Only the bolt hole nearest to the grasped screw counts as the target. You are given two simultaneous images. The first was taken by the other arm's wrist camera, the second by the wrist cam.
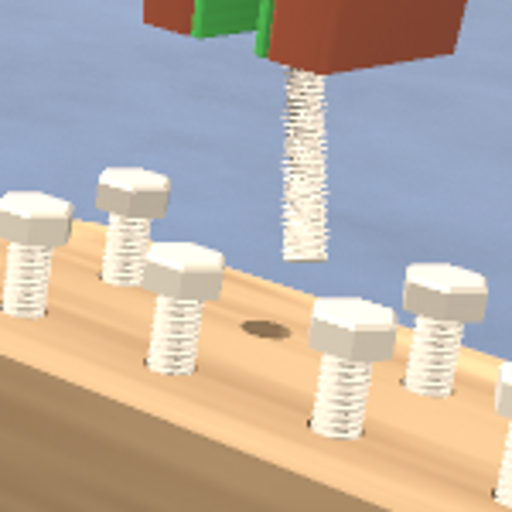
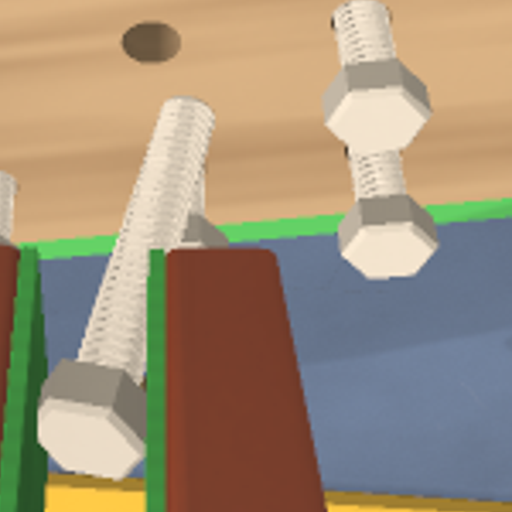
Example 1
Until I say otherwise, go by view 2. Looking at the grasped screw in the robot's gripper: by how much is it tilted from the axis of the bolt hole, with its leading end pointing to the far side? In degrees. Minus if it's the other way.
4
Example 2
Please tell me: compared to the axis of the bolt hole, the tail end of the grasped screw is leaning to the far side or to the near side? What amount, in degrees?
near side, 4 degrees
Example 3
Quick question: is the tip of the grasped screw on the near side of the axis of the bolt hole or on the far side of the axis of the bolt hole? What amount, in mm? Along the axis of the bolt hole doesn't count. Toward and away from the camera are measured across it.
near side, 0.4 mm
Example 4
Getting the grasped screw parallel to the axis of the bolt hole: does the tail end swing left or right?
right
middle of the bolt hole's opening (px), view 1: (266, 329)
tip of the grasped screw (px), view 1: (304, 260)
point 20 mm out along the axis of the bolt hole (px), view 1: (294, 153)
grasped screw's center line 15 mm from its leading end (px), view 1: (304, 120)
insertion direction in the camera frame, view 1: [-0.08, 0.95, 0.31]
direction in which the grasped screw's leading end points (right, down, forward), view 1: [0.02, 1.00, 0.08]
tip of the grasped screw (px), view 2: (188, 114)
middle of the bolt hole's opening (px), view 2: (151, 42)
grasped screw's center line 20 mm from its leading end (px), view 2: (130, 301)
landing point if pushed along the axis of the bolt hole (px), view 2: (186, 39)
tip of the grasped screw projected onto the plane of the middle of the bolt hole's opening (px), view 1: (292, 338)
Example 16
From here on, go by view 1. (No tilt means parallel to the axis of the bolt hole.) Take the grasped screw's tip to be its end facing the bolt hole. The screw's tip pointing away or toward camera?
toward
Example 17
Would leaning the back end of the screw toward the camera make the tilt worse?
No
